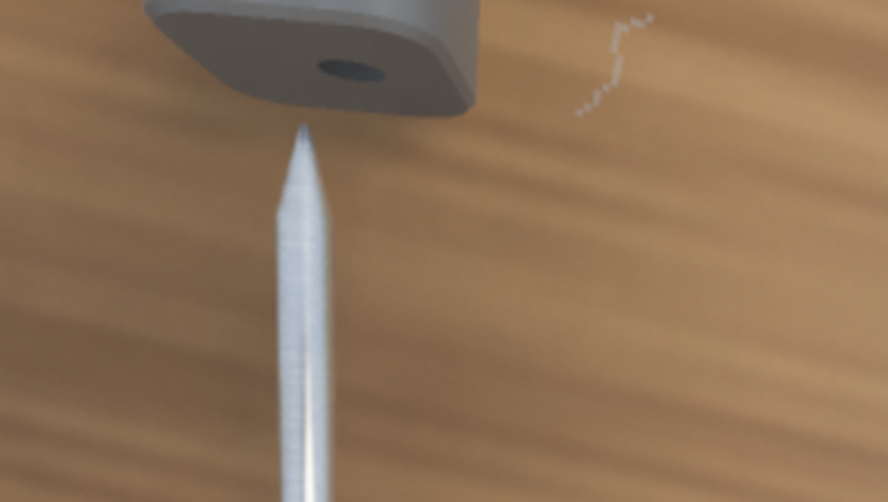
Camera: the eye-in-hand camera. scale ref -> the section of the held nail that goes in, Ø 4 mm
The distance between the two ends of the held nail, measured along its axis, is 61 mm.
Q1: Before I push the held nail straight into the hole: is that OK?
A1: No. Swing the held nail's back end 5 deg to the near side, pivoting on its tip. Move the held nail 3.1 mm right. Then push it straight in.

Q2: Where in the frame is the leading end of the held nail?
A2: [304, 125]

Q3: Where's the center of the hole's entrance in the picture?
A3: [351, 71]

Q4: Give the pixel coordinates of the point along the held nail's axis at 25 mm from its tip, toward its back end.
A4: [307, 495]

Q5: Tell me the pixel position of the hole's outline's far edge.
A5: [351, 80]

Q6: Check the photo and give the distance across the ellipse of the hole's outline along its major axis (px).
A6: 69 px

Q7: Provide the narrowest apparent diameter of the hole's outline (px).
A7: 19 px

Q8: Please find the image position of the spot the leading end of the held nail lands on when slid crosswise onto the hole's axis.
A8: [350, 132]

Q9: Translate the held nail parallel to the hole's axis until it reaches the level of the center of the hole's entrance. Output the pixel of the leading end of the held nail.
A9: [305, 62]
